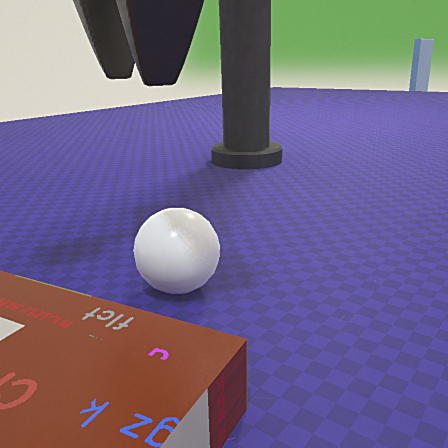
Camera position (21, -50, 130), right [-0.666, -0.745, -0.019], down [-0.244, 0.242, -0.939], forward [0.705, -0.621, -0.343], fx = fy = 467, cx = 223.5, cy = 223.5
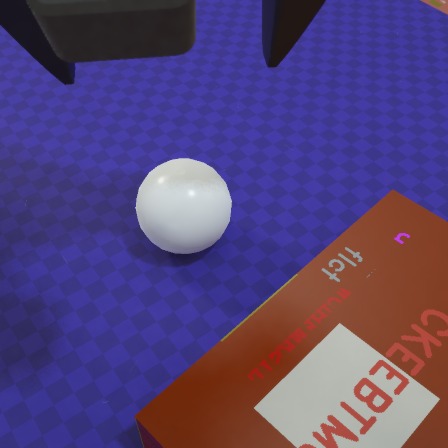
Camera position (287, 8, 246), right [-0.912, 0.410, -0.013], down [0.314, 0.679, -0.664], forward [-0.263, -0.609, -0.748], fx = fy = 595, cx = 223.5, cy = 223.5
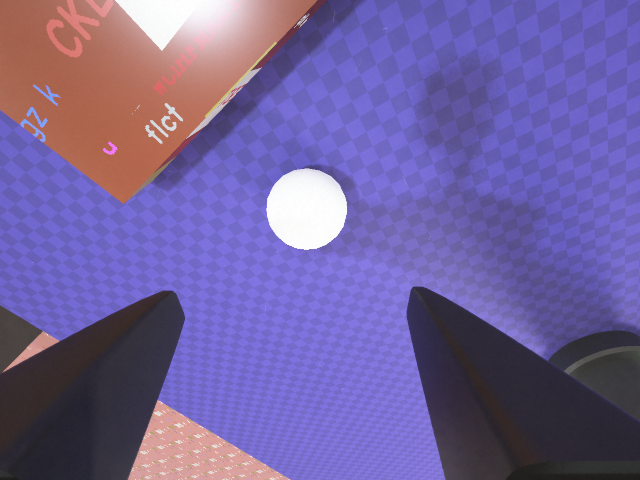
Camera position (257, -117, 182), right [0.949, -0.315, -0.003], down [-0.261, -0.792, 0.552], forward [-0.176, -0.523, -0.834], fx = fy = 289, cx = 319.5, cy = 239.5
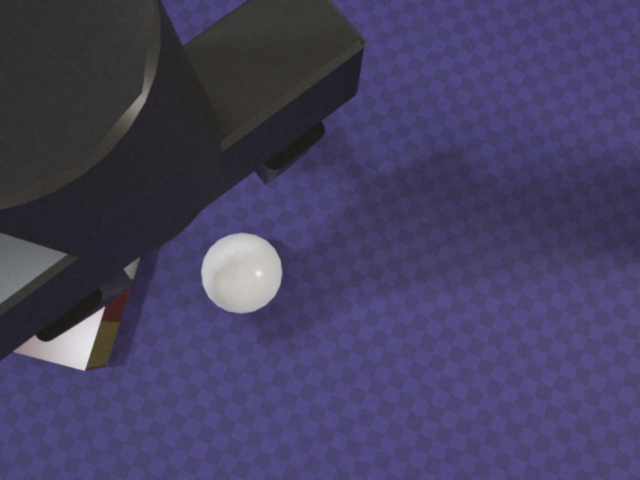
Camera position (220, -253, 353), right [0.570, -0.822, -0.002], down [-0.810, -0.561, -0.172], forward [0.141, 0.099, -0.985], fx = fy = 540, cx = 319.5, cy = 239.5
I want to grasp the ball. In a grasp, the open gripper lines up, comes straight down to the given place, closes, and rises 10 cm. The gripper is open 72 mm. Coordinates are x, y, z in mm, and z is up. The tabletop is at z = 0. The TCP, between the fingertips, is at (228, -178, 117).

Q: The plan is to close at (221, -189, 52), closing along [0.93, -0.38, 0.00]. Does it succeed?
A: No.
